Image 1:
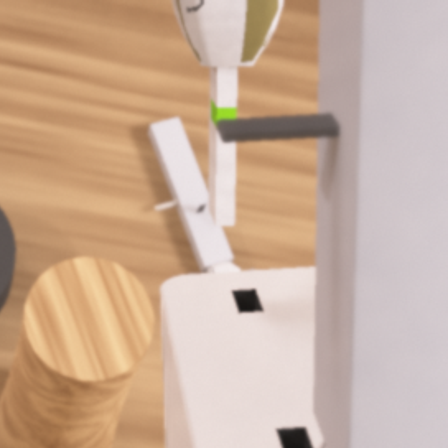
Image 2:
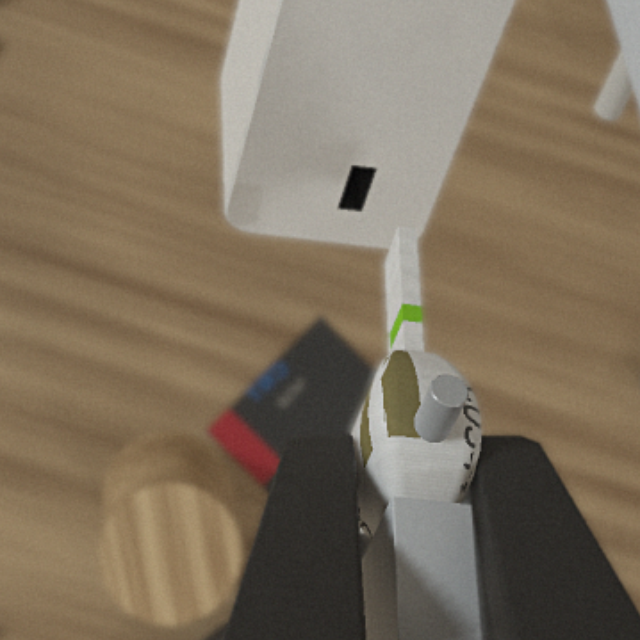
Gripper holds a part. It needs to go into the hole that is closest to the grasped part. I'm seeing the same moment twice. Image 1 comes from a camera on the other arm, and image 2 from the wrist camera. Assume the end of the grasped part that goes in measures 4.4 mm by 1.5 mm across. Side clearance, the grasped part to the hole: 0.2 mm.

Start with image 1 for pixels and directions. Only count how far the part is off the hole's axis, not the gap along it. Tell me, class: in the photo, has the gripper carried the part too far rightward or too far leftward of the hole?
It has carried it too far leftward.
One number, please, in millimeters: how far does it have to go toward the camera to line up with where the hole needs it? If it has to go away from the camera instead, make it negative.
-2.3 mm
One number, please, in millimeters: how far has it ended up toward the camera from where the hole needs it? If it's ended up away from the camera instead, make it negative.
+2.3 mm
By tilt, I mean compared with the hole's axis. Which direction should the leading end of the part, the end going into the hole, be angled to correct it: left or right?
right
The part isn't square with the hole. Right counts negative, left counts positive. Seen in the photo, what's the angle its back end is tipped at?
-1.7°
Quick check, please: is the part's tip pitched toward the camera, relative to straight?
Yes
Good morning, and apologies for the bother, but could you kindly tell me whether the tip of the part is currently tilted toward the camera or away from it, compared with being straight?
Toward
